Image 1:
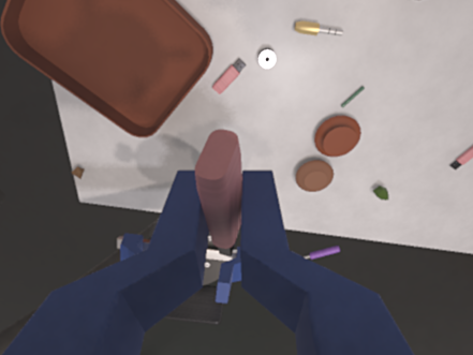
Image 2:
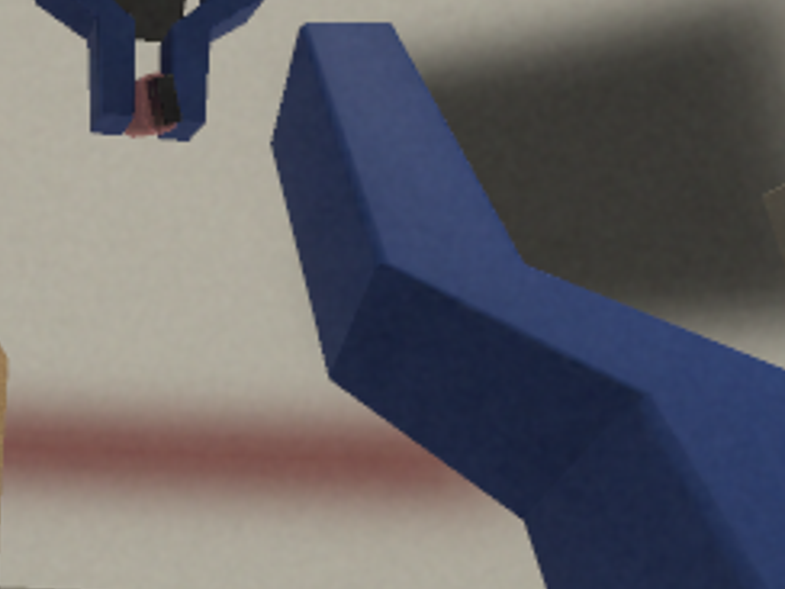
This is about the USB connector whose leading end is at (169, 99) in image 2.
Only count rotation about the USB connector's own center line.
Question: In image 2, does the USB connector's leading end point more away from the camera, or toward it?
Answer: Toward

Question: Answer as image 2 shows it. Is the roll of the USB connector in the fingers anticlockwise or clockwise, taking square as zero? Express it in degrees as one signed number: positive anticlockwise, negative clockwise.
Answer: +15.6
